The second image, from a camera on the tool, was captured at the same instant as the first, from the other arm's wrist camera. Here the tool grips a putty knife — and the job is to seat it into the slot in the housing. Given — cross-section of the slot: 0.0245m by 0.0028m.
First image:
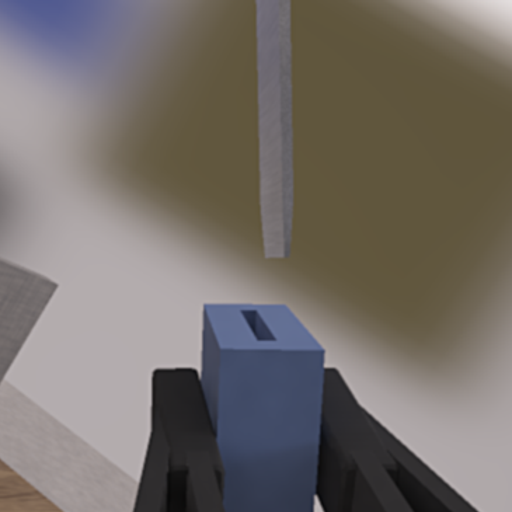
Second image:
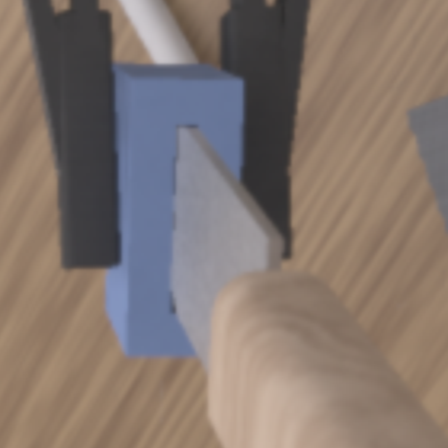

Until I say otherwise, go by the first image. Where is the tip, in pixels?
[276, 257]
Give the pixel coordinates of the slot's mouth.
[256, 324]
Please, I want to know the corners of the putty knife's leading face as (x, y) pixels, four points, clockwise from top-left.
[265, 257], [270, 257], [289, 257], [284, 257]
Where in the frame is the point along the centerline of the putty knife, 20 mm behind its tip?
[274, 120]
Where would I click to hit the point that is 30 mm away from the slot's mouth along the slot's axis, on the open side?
[266, 124]
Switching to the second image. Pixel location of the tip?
[177, 207]
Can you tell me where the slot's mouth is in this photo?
[184, 220]
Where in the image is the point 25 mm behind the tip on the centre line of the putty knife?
[211, 261]
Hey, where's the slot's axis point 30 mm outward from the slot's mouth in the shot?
[211, 252]
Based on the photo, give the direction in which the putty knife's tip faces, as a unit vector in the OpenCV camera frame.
[-0.13, -0.38, 0.92]
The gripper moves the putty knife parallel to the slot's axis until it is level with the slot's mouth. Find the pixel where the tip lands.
[168, 197]
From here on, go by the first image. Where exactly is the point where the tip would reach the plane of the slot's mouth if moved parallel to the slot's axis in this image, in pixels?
[272, 327]
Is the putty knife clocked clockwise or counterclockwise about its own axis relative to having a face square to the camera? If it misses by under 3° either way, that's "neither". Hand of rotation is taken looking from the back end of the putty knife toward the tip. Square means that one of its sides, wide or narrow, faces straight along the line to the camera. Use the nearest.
counterclockwise
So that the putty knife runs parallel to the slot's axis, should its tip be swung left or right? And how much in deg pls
4° left
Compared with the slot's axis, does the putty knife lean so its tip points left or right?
right
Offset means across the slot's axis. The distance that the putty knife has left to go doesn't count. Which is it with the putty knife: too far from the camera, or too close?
Too close to the camera, 3 mm.
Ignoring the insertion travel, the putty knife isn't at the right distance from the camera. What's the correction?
Move it farther from the camera.
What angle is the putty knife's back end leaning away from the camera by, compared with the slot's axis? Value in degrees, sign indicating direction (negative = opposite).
7
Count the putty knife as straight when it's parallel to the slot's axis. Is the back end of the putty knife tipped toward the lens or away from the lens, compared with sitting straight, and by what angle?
Away from the lens, 7°
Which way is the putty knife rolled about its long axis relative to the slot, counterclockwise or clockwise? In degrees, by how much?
0°
